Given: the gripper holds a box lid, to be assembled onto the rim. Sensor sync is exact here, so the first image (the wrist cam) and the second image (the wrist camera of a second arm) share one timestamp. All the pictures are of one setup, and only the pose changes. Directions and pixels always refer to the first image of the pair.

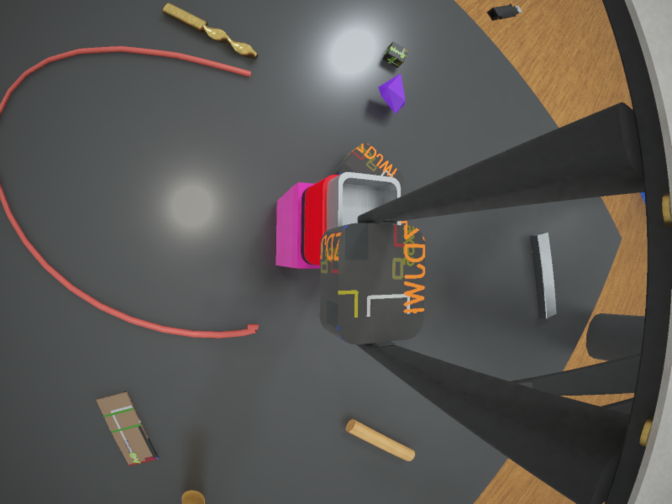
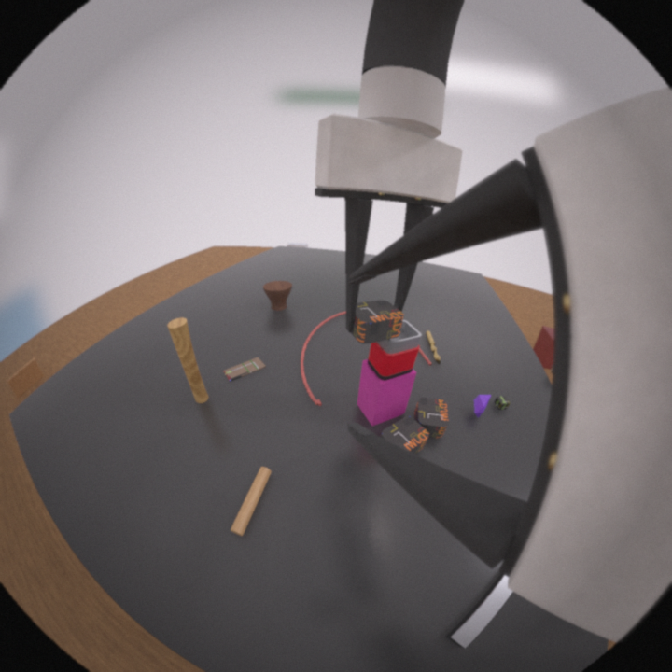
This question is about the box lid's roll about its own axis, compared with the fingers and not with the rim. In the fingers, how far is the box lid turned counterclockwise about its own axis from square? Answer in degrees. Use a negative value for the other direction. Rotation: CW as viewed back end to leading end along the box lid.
0
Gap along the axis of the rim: 1.8 mm

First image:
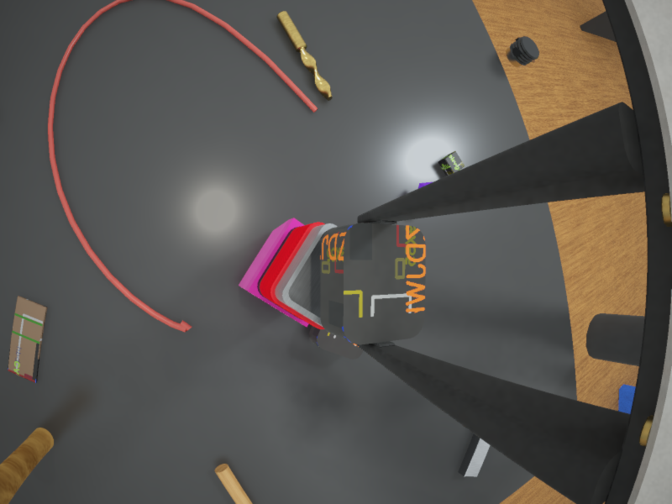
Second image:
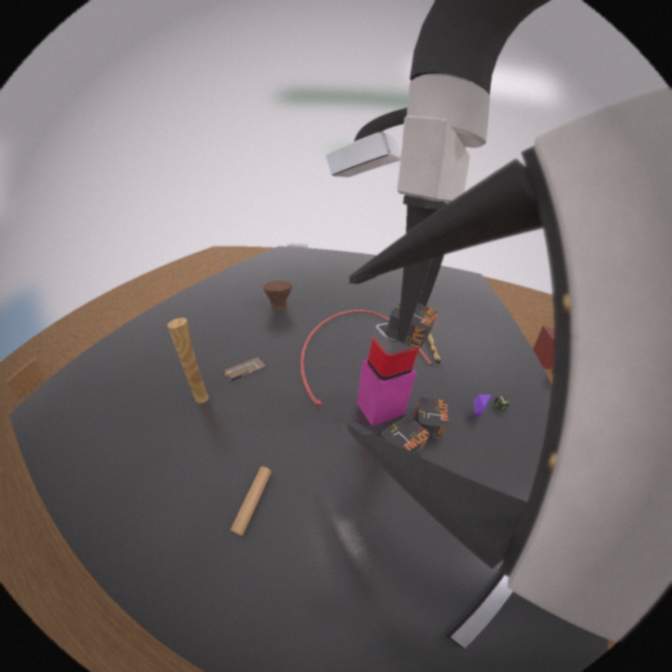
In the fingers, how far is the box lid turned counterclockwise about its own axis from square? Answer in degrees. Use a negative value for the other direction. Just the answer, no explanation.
0
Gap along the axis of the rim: 3.8 mm

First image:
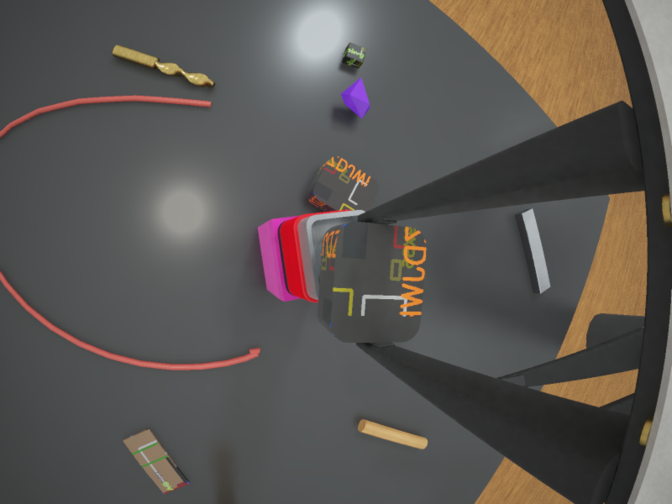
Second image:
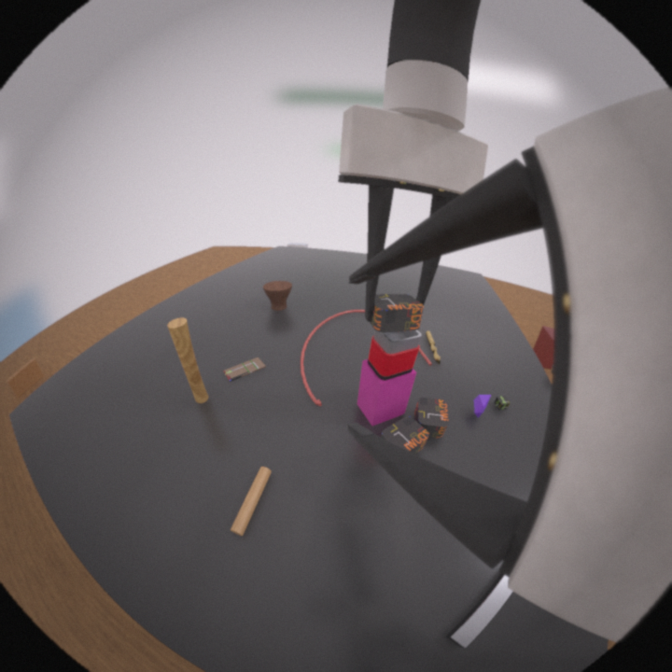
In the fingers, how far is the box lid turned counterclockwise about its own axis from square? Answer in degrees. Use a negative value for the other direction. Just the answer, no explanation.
-3
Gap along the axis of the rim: 12.2 mm

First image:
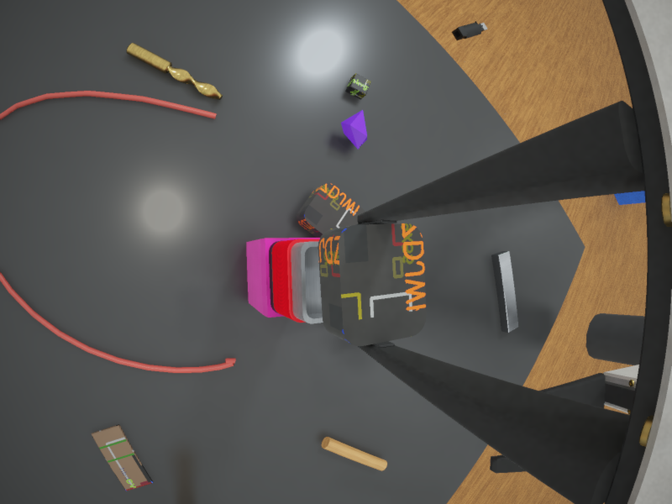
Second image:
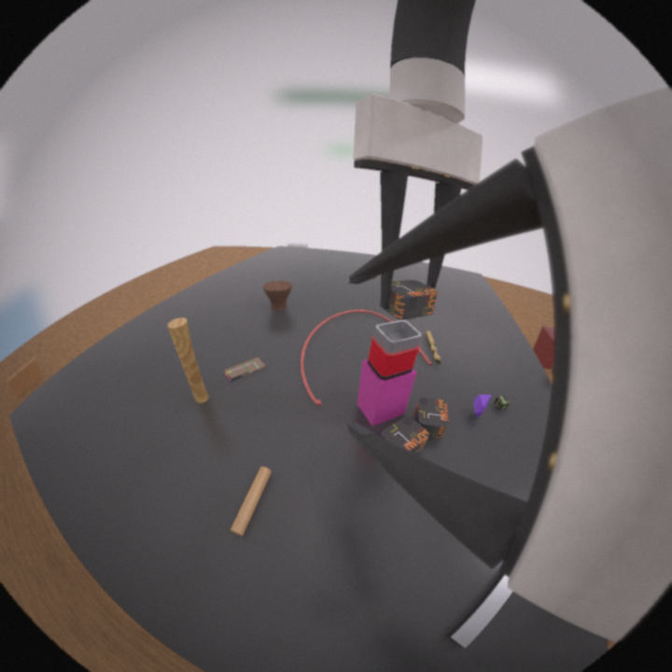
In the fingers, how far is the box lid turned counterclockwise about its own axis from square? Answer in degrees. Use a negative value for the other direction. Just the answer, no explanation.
4
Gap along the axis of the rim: 25.0 mm
